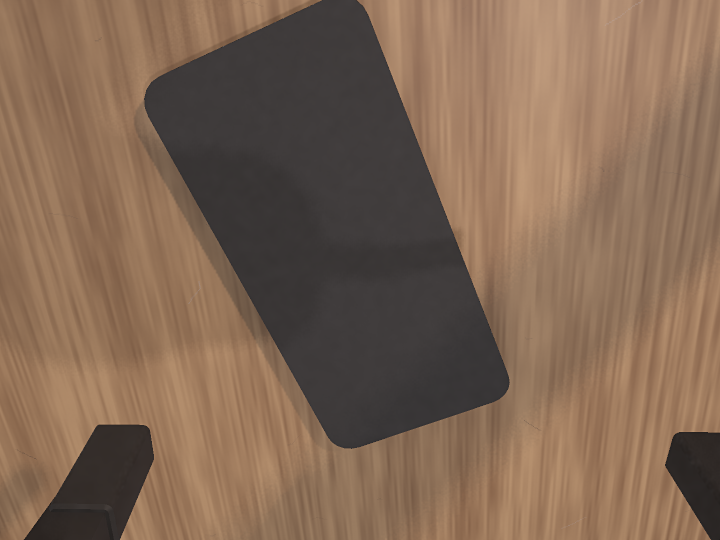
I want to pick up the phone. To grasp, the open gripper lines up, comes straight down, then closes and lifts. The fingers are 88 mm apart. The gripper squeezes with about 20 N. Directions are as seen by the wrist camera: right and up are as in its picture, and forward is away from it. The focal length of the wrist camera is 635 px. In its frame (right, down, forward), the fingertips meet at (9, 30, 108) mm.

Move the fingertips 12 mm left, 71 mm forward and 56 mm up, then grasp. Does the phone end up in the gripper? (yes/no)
no

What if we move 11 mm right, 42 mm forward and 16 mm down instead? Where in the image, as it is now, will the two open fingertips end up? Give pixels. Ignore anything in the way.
(258, 462) and (630, 467)

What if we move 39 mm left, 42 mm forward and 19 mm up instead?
(44, 312) and (417, 318)
